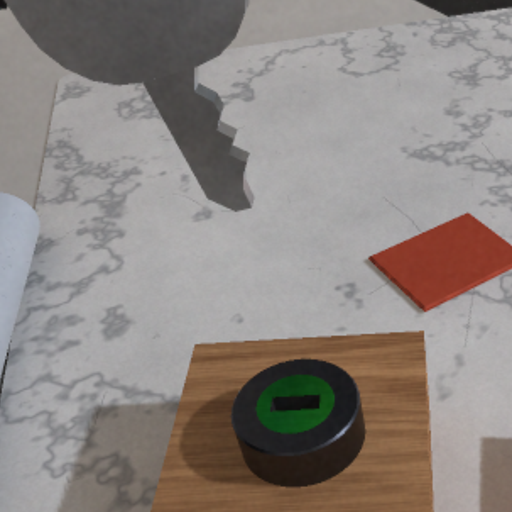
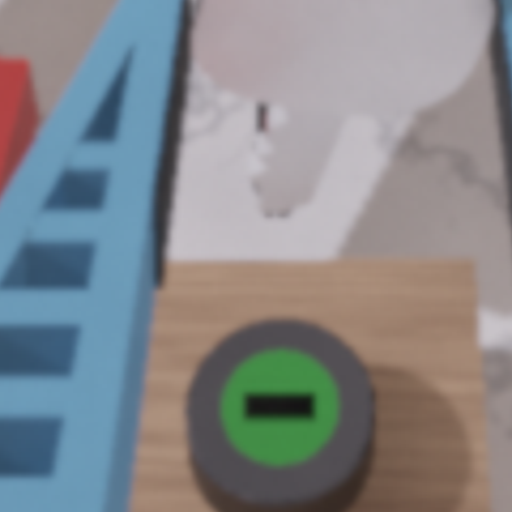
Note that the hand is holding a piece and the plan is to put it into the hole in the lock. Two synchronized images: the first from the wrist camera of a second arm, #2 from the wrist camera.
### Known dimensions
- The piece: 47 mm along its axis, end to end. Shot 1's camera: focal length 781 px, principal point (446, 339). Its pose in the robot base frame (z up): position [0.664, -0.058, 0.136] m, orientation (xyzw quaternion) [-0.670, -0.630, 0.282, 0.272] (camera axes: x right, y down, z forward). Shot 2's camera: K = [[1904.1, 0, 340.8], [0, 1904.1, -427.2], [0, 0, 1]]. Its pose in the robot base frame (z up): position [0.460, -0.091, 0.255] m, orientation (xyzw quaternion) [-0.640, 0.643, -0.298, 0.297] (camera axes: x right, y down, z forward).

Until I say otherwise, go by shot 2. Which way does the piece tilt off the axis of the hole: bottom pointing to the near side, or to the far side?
Far side
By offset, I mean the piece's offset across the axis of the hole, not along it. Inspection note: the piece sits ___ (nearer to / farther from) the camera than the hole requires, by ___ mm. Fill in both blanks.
Farther from, 1.1 mm
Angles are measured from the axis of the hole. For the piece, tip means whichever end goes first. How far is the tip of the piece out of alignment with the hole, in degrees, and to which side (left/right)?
13 degrees, left
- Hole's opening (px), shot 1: (295, 403)
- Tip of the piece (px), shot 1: (245, 204)
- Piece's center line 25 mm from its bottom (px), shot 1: (154, 31)
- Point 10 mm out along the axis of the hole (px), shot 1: (285, 363)
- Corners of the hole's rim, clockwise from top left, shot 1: (272, 397), (320, 394), (319, 408), (270, 411)
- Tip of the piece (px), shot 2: (269, 201)
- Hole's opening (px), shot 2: (280, 406)
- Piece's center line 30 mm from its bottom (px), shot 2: (332, 39)
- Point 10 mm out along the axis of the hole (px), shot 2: (278, 365)
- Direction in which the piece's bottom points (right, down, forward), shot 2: [-0.23, 0.73, 0.64]
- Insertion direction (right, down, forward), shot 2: [0.00, 0.76, 0.65]
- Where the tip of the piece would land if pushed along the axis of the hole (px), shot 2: (277, 397)
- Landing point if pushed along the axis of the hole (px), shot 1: (296, 407)
